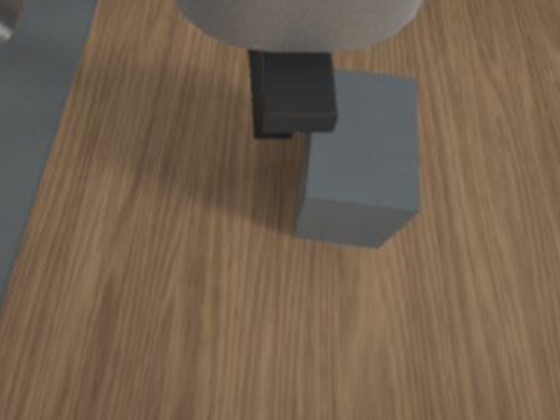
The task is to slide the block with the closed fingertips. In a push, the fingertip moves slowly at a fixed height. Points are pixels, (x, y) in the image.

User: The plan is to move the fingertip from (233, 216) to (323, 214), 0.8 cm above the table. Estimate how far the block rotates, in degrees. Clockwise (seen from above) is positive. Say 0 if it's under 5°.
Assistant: -25
